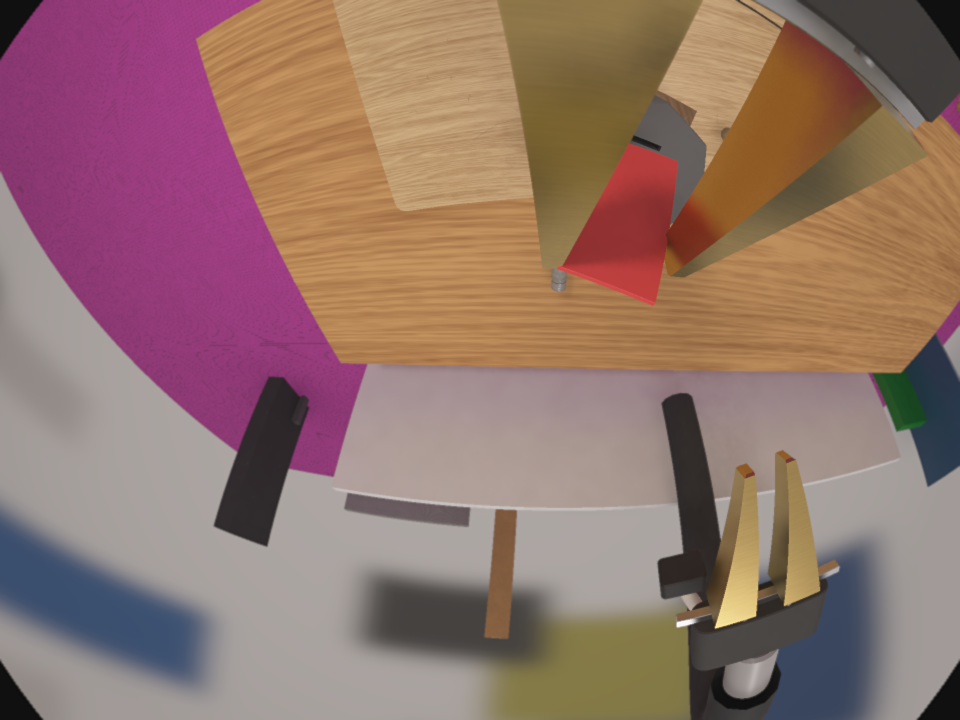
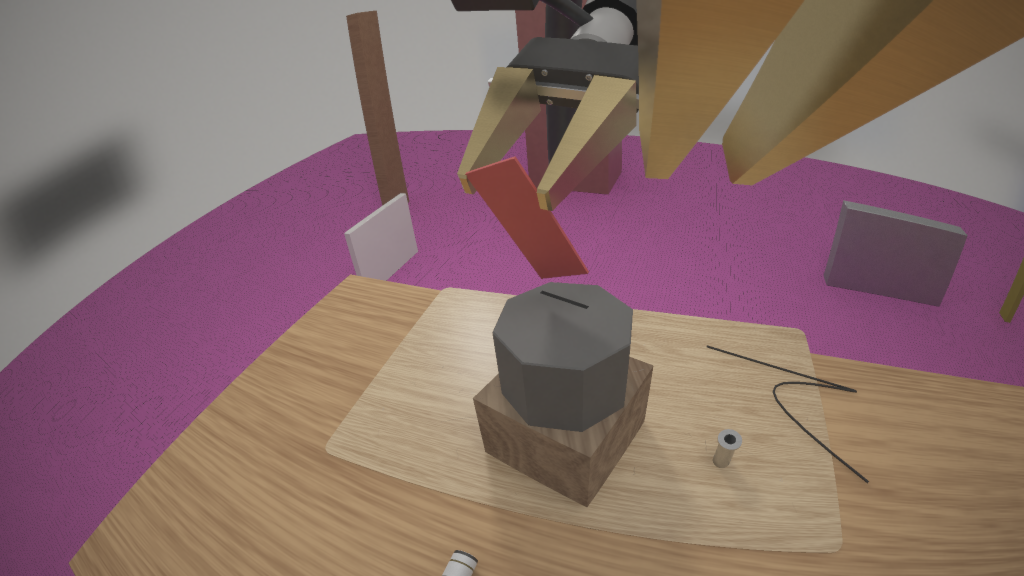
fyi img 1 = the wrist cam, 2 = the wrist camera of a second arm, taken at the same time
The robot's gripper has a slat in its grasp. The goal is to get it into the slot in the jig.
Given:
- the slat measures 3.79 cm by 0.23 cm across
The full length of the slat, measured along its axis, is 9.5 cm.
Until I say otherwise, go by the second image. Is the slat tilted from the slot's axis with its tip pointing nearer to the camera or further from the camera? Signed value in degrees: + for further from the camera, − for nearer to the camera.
+9

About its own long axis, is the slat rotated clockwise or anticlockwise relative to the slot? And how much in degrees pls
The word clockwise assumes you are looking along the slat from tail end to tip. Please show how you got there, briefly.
Across its tip, its midline runs from x=541, y=277 to x=588, y=272
Matched to the slot, that would run from x=543, y=274 to x=586, y=276
So it's rolled about 10° anticlockwise
Final answer: Anticlockwise, 10 deg

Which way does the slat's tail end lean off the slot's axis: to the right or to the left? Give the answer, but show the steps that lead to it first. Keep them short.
Tip at x=564, y=275
50 mm back along its center line: x=528, y=221
If it were straight, that would be at x=561, y=208
The difference has a component of 34.1 px to the left
At about 1.6 px/mm, that's 34.1 / 1.6 = 21.3 mm
Its tail end leans asin(21.3 / 50) = 25° that way, so its tip points to the right
Final answer: Left

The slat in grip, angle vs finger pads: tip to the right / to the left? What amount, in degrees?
Right, 25 deg
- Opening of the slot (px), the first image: x=631, y=137
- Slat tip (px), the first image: x=643, y=150
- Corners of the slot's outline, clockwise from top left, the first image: x=600, y=123, x=661, y=146, x=659, y=151, x=598, y=129
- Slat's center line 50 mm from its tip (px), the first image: x=629, y=206
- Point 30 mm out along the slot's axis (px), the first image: x=646, y=154
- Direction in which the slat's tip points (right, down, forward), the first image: [0.42, -0.86, 0.29]
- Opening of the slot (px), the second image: x=563, y=299
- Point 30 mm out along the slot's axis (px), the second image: x=562, y=263
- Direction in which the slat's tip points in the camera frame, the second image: [0.50, 0.64, 0.58]
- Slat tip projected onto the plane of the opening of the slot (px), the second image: x=565, y=300
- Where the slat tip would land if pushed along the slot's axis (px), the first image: x=633, y=138

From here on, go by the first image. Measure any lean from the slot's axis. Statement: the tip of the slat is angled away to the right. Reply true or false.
true

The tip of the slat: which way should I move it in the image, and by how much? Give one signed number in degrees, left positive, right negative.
20°
